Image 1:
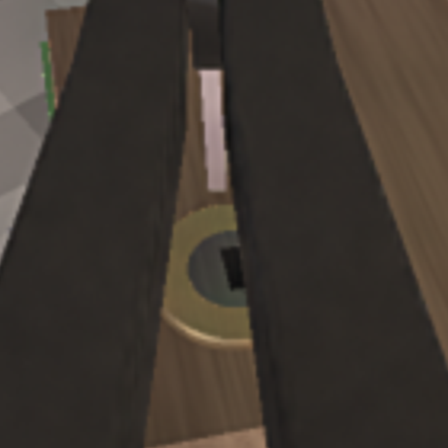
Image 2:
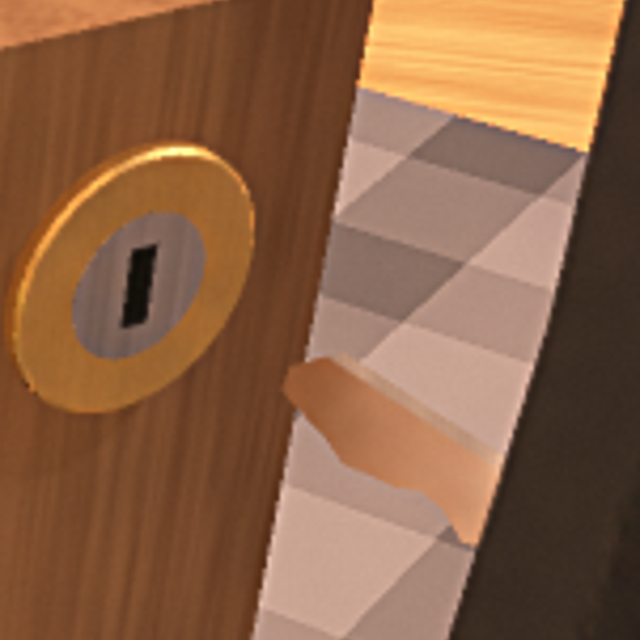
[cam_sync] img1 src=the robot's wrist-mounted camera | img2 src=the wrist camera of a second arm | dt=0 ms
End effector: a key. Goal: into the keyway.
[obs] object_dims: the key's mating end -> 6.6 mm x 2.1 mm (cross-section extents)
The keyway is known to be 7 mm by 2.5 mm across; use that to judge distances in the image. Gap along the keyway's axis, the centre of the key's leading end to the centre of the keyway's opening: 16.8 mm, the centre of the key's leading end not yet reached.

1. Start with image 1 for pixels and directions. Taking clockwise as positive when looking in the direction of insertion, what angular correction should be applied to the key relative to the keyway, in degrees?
-11°
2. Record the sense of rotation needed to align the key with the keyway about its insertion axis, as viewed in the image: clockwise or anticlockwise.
anticlockwise
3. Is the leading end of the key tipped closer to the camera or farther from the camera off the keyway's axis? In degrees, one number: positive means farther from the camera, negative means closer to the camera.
0
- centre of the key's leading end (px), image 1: [217, 184]
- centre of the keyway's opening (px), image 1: [234, 268]
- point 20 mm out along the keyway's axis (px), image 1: [235, 164]
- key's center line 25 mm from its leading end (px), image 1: [208, 35]
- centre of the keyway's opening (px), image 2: [138, 286]
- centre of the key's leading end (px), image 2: [295, 377]
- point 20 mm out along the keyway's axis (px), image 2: [299, 404]
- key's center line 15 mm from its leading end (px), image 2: [435, 471]
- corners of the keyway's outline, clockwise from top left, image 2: [131, 249], [157, 242], [146, 322], [119, 329]
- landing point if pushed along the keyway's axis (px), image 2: [161, 280]
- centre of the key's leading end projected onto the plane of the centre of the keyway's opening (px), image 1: [217, 270]
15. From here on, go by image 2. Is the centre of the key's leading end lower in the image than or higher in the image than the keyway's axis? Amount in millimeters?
higher, 1 mm
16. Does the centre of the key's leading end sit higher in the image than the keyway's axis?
yes
